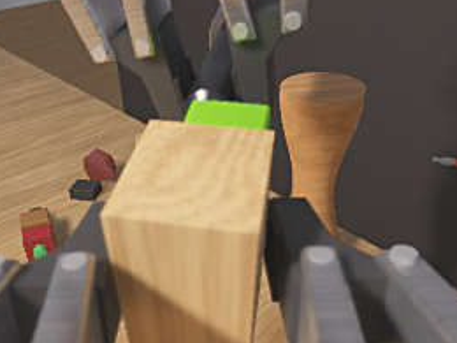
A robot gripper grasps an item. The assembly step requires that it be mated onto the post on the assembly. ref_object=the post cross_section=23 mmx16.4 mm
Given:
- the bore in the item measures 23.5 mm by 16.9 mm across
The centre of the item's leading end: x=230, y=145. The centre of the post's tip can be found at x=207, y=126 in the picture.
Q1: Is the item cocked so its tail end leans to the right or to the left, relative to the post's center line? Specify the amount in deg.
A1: Right, 1 degree
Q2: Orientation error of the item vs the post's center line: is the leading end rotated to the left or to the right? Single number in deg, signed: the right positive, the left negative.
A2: -1
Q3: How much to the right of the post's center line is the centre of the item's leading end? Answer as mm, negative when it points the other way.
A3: 8.8
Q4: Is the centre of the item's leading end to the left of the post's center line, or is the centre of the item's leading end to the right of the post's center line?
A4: Right
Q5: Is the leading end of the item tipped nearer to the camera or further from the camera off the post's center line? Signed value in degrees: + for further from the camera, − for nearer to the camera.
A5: 1
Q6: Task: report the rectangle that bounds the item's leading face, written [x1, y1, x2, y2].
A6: [192, 98, 271, 186]
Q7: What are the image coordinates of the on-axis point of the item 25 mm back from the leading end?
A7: x=216, y=197
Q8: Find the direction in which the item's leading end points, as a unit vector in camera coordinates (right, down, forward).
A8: [0.19, -0.64, 0.74]
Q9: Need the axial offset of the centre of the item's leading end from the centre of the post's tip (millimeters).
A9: 7.5 mm
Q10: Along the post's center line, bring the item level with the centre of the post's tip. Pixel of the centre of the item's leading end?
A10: x=234, y=131
